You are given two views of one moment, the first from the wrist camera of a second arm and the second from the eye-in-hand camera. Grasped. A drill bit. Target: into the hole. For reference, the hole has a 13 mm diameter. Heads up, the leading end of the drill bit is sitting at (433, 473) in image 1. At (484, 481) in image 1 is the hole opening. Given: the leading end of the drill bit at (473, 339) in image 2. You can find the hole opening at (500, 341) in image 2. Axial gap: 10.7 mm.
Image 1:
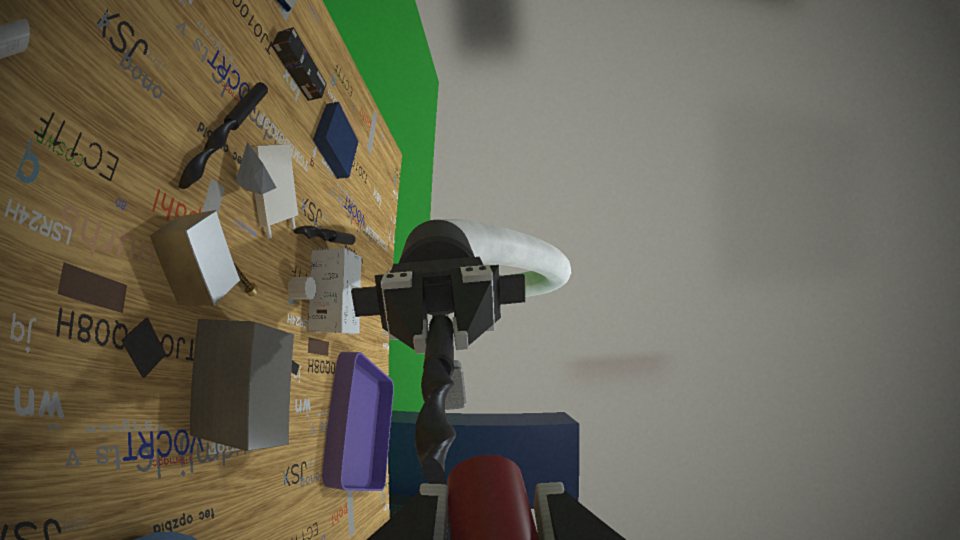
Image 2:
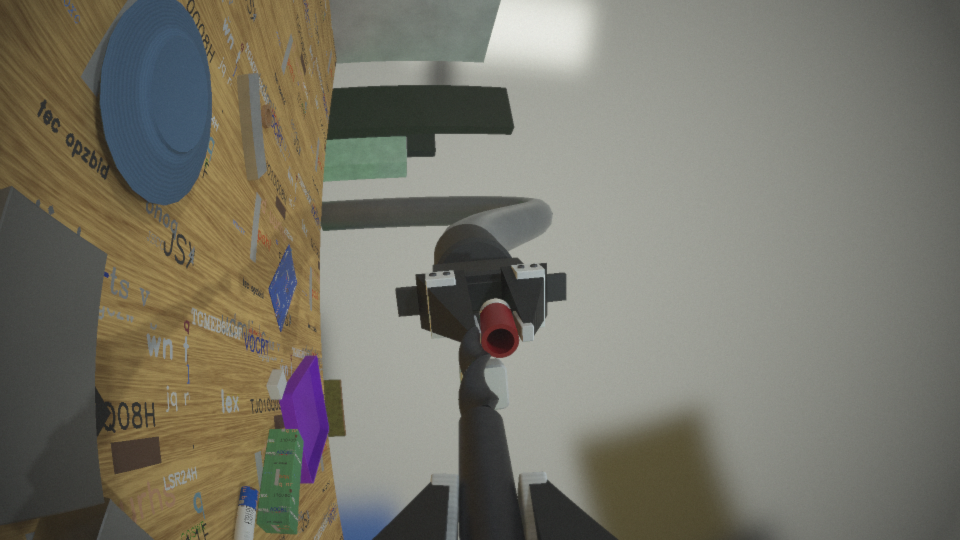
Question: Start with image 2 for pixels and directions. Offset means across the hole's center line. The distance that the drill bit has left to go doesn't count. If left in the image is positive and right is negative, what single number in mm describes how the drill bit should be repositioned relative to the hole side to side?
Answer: -12.0 mm
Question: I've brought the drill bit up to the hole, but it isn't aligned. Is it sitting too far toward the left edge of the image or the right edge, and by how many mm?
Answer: The left edge, 12.0 mm
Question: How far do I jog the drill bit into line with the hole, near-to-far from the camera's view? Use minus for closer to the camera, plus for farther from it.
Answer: +7.5 mm
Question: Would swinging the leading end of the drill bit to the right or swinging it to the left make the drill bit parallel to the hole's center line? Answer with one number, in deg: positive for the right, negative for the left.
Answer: 1.4
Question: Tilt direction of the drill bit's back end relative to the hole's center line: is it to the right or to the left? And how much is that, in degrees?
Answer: right, 1.4°
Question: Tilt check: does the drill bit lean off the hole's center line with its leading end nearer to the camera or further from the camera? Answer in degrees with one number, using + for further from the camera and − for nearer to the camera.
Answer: 2.1
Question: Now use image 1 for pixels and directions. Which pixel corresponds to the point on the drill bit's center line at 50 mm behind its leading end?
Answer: (437, 383)
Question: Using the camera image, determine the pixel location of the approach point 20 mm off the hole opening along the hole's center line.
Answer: (477, 430)
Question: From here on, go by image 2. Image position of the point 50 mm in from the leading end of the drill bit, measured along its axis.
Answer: (478, 400)
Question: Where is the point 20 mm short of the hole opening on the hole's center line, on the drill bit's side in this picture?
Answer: (504, 361)
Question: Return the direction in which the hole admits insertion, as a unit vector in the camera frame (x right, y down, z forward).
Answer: [-0.03, -0.25, 0.97]
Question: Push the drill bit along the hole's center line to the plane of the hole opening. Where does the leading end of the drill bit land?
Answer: (472, 329)
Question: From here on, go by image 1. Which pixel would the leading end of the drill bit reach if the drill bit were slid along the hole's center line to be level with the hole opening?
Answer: (433, 502)
